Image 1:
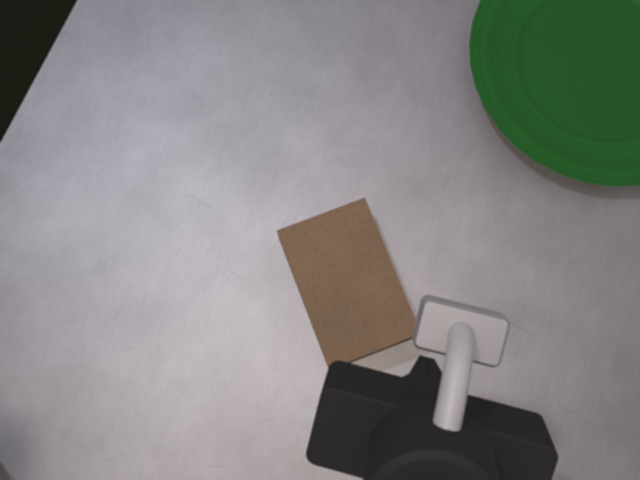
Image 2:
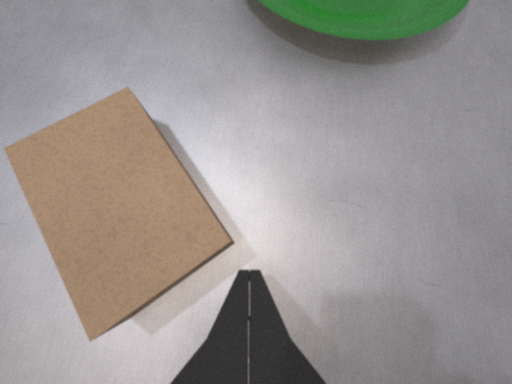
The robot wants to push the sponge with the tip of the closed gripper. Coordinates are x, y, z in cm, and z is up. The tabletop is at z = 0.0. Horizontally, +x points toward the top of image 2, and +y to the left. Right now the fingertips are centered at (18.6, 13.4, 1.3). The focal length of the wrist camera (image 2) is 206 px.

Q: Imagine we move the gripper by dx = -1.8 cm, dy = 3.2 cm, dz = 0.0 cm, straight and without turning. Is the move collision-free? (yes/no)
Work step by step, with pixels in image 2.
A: Path of the gripper's tip: (249, 280) to (185, 320)
Height above the table: 1.3 cm to 1.3 cm
Nothing is in the way.
Answer: yes

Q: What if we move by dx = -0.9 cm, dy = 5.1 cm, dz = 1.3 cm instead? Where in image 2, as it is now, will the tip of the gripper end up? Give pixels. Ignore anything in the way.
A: (133, 307)

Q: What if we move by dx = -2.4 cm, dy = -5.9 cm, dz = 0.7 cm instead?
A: (374, 337)
